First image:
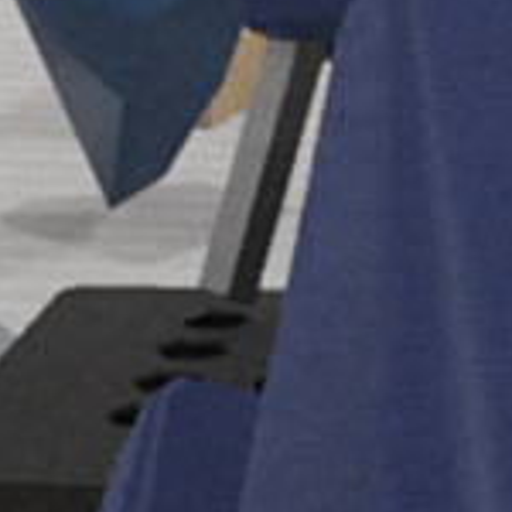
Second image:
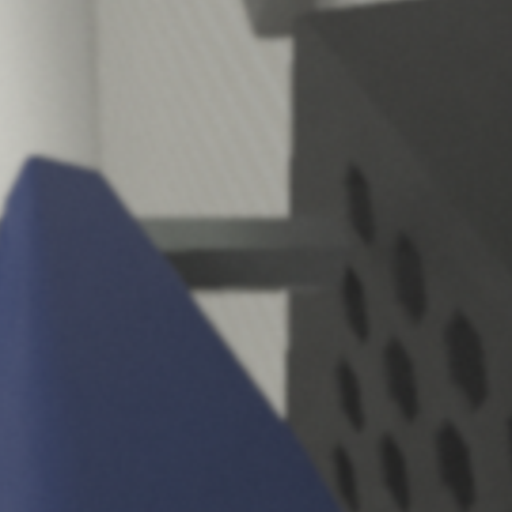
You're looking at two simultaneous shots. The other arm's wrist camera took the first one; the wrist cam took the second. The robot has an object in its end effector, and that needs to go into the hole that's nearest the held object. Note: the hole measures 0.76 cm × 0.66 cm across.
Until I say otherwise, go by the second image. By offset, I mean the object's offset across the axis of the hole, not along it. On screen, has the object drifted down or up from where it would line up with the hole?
Down
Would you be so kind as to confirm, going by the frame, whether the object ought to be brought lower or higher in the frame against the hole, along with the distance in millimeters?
Higher, 4 mm
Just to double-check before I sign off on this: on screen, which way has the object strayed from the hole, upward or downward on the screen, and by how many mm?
Downward, 4 mm
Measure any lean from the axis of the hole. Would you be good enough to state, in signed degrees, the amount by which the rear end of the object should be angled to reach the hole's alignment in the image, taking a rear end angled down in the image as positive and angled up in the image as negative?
+7°
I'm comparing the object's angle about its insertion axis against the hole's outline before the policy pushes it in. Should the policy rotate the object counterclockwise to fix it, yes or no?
Yes.
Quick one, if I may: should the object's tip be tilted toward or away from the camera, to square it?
Toward
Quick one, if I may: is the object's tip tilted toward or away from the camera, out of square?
Away
